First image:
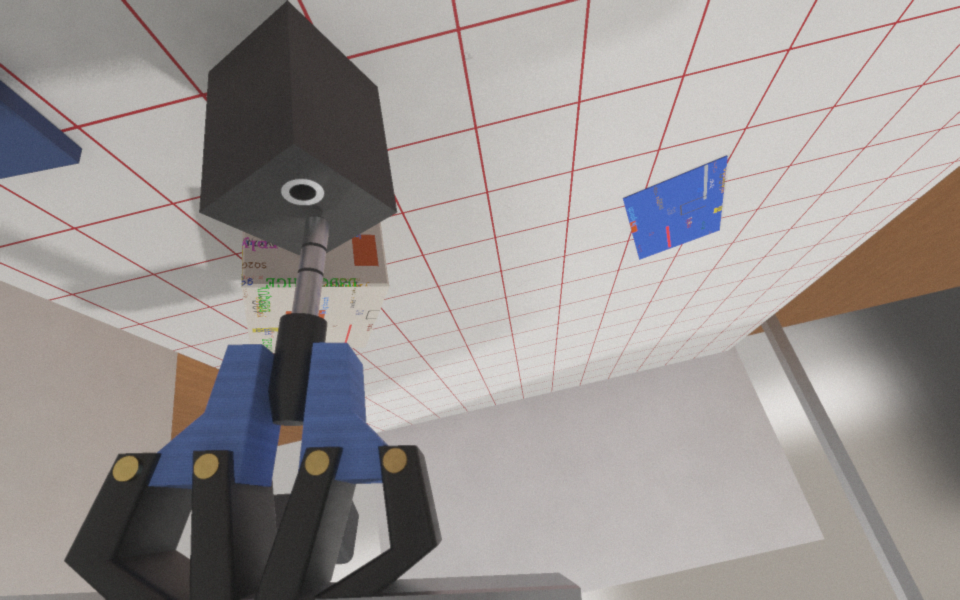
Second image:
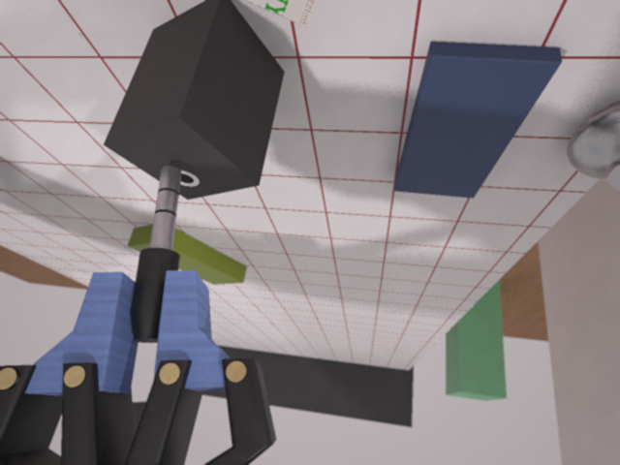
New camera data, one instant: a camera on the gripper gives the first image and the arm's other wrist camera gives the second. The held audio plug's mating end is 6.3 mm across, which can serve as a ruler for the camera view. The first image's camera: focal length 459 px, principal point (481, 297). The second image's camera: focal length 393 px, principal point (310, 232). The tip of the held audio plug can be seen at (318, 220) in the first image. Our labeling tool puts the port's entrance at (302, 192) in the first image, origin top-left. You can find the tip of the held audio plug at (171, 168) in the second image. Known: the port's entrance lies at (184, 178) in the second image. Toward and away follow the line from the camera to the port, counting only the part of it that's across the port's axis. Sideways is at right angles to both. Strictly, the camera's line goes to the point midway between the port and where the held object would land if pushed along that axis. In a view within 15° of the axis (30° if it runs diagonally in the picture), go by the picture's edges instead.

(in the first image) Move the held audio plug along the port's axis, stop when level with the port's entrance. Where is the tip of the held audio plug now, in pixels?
(317, 213)
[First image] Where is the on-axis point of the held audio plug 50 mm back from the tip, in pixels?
(292, 402)
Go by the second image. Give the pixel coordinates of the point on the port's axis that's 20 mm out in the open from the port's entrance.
(168, 229)
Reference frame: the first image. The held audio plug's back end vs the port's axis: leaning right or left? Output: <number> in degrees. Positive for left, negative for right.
9.3
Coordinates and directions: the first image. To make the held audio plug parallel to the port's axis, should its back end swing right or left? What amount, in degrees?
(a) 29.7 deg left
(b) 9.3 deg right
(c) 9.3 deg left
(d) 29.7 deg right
b
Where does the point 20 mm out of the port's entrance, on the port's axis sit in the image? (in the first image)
(306, 258)
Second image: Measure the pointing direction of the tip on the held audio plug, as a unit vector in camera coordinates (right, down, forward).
[-0.03, -0.91, 0.42]
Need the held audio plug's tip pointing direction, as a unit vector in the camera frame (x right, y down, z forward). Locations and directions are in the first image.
[-0.03, -0.91, 0.42]
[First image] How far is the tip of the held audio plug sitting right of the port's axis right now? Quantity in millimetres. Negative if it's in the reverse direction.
3.4
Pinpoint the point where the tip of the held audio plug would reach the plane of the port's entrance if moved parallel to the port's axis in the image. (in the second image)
(173, 162)
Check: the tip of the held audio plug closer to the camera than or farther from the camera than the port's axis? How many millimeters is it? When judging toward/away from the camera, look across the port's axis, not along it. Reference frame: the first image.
farther, 8.7 mm
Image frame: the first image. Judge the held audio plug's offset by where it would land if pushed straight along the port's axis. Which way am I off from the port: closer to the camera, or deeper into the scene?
Deeper into the scene.
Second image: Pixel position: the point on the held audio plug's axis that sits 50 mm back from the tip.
(150, 323)
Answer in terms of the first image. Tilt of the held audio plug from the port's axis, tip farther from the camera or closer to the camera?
closer
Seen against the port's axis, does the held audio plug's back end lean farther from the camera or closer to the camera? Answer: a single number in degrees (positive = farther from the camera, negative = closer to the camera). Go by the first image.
3.3
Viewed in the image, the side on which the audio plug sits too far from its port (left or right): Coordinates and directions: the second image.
Left
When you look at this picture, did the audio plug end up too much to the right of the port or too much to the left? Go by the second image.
left
